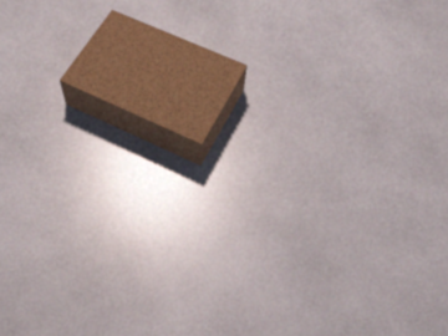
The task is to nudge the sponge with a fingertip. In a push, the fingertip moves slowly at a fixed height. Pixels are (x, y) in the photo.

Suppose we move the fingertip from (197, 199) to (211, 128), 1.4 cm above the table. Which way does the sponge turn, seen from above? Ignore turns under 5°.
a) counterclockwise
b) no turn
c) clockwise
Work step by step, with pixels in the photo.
In the photo, it goes mostly up.
The center of mass is at (154, 84).
The push's line passes right of the center of mass.
Pushing up, right of the center of mass, turns it counterclockwise.
Answer: a
